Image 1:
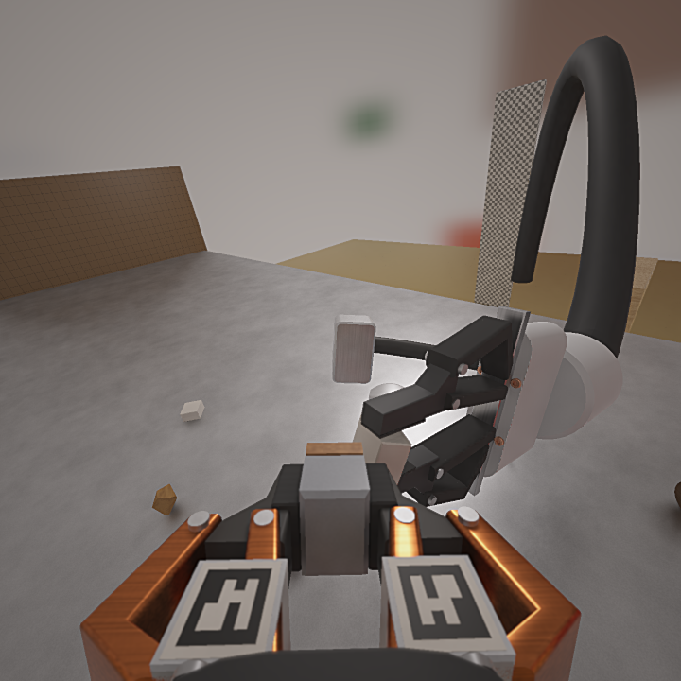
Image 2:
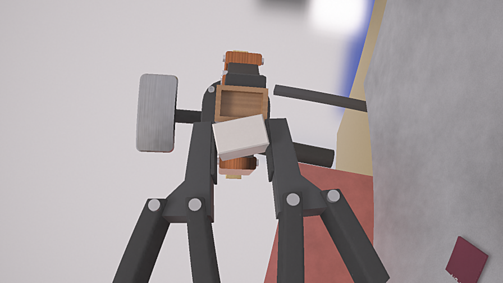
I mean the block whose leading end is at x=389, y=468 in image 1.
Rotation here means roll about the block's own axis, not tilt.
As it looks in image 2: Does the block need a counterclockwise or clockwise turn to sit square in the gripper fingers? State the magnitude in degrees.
Clockwise, 9 deg
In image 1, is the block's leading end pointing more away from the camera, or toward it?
Toward
